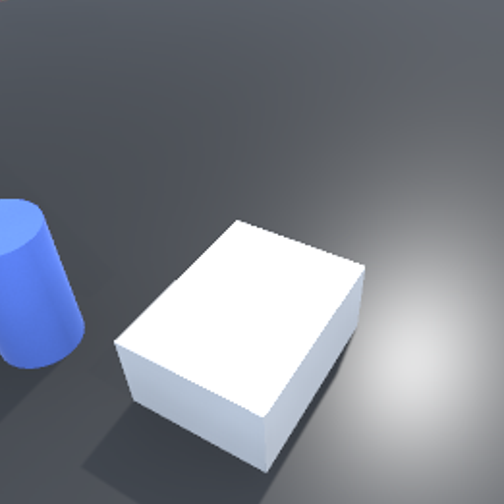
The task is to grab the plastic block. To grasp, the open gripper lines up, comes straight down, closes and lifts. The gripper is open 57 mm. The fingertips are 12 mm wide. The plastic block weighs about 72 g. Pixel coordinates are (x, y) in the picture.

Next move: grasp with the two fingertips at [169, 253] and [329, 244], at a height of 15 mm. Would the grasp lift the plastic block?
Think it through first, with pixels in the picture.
Way in: clear.
The fingers overlap it by 13 mm from their tips.
They meet a corner or a slope.
That's too steep for friction to hold.
Answer: No.
